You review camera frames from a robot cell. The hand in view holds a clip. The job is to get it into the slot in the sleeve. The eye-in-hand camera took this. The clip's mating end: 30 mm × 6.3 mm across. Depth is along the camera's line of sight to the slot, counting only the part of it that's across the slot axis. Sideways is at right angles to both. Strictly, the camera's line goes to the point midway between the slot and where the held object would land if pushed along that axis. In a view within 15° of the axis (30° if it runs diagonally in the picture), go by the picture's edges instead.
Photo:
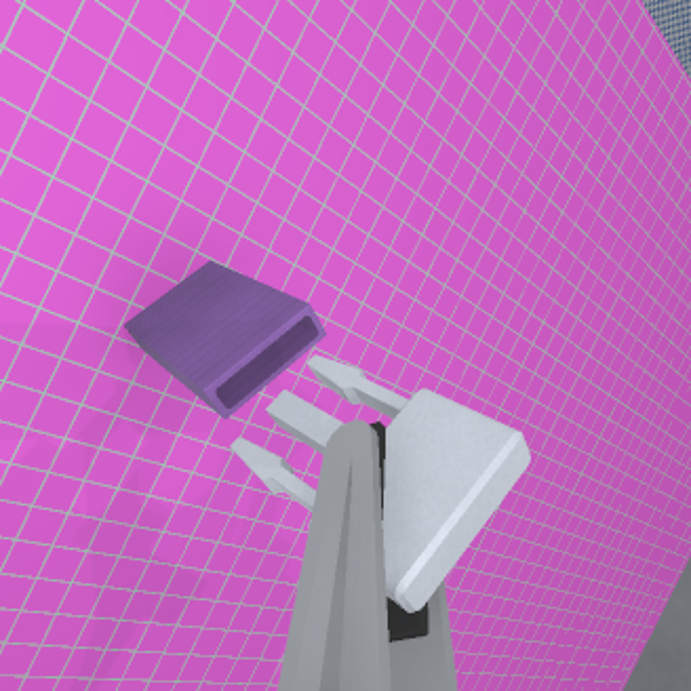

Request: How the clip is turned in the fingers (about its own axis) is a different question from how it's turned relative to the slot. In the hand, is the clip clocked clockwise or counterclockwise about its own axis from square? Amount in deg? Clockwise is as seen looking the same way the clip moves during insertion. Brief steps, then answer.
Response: Across its tip, its midline runs from (237, 454) to (321, 362)
Square in the fingers, that would run from (243, 459) to (316, 356)
So it's rolled about 9° clockwise
Answer: 9° clockwise
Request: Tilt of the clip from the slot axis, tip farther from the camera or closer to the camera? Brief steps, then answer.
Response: If it were straight, the clip would be seen about 37° from end-on
It's seen about 43° from end-on
Its tail end leans 43 - 37 = 6° farther from the camera, so its tip points closer to the camera
Answer: Closer
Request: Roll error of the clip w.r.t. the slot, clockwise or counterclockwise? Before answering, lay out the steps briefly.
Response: Across its tip, its midline runs from (237, 454) to (321, 362)
Matched to the slot, that would run from (234, 451) to (323, 366)
So it's rolled about 5° counterclockwise
Answer: Counterclockwise
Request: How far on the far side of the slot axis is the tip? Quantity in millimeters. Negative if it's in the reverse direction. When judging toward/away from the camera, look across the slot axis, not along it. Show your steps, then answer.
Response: Tip at (280, 407), slot at (268, 361)
Gap along the axis ≈ 23.8 mm
Pushed straight in, it lands at (232, 373)
Its miss has a component of 23.7 px closer to the camera
Scale that way ≈ 3.46 px/mm
Offset = 23.7 / 3.46 = 6.8 mm
Answer: -6.8
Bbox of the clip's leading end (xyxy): [229, 353, 327, 462]
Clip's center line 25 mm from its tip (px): (358, 454)
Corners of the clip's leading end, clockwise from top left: (315, 353), (327, 371), (244, 462), (229, 446)
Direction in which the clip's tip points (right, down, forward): [-0.66, -0.31, 0.69]
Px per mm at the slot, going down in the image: 4.0
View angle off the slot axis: 34°
